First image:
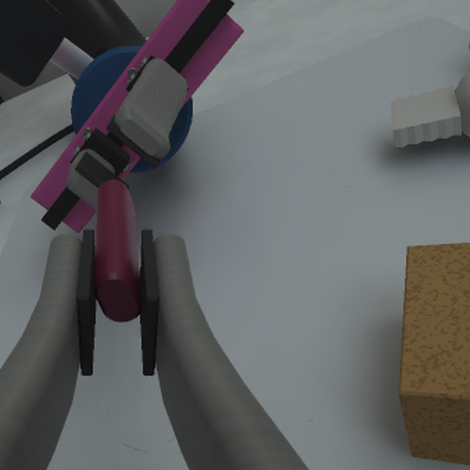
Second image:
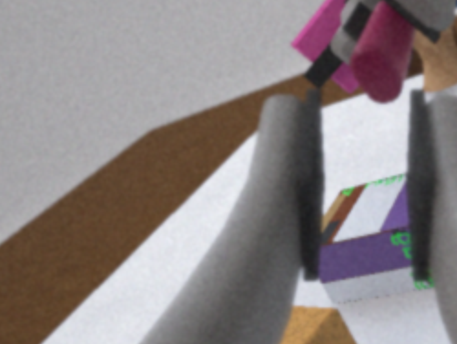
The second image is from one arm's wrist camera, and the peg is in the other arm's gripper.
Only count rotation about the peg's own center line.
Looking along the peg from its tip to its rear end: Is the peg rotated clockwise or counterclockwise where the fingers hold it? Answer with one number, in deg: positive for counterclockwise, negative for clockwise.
-19

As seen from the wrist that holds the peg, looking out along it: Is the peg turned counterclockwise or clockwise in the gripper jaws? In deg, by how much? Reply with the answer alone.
19° counterclockwise
